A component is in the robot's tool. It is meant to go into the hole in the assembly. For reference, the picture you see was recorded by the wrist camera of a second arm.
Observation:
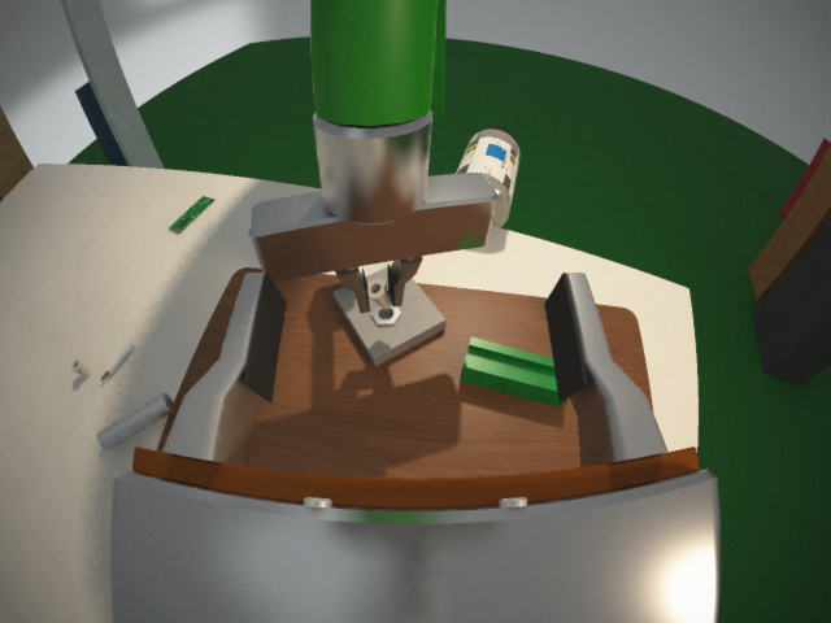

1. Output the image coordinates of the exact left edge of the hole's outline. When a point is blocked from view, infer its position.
[378, 314]
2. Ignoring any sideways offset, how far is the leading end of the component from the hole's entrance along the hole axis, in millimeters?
29 mm
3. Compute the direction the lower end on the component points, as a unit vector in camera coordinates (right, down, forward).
[0.33, 0.47, 0.82]
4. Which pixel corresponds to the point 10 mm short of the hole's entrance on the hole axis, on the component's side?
[384, 305]
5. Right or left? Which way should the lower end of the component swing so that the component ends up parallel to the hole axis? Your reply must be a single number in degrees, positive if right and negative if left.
-19
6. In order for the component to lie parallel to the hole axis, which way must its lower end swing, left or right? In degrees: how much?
19° left
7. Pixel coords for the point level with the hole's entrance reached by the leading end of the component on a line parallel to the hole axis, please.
[389, 324]
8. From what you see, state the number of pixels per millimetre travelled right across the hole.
1.3
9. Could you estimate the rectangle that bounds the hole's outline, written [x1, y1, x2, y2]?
[378, 307, 393, 319]
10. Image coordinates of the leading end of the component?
[386, 302]
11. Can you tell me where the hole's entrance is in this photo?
[385, 312]
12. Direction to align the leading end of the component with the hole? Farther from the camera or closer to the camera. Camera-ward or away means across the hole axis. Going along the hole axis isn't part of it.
farther
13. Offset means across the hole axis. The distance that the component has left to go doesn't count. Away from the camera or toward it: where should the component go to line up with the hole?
Away from it
